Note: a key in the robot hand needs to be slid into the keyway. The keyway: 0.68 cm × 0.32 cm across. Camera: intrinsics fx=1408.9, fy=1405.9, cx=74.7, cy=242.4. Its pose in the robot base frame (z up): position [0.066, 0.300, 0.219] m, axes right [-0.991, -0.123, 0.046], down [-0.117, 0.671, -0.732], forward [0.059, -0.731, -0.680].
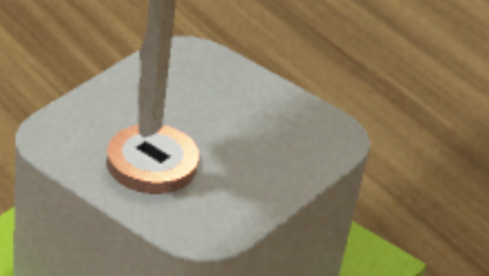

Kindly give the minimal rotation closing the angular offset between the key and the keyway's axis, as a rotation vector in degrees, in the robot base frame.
[0, 0, 0]

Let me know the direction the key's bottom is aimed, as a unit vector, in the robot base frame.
[0.00, 0.00, -1.00]

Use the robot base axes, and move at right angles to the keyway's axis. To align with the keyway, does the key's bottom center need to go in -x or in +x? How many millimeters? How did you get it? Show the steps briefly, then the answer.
Move right ≈ 1.6 mm, along [-1.00, -0.02, 0.00]
Move away from the camera ≈ 9.5 mm, along [0.02, -1.00, 0.00]
x: 1.6 × -1.0 + 9.5 × 0.02 = -1.4 mm
Answer: 1.4 mm -x

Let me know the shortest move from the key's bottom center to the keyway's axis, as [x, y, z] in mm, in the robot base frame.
[-1.4, -9.5, 0.0]

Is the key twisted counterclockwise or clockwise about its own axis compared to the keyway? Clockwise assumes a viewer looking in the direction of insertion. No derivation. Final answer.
clockwise

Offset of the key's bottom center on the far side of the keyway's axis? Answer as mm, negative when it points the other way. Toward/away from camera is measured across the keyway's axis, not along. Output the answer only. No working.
-9.5

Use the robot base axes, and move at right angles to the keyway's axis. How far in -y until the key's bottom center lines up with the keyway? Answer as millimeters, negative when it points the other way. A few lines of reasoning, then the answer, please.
Move right ≈ 1.6 mm, along [-1.00, -0.02, 0.00]
Move away from the camera ≈ 9.5 mm, along [0.02, -1.00, 0.00]
y: 1.6 × -0.02 + 9.5 × -1.0 = -9.5 mm
Answer: 9.5
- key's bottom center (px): (146, 133)
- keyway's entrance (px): (153, 152)
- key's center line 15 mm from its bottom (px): (153, 67)
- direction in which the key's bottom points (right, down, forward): [-0.05, 0.73, 0.68]
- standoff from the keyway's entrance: 11.9 mm
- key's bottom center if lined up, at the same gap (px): (158, 103)
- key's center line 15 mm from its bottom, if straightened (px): (153, 67)
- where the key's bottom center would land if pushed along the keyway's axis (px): (141, 182)
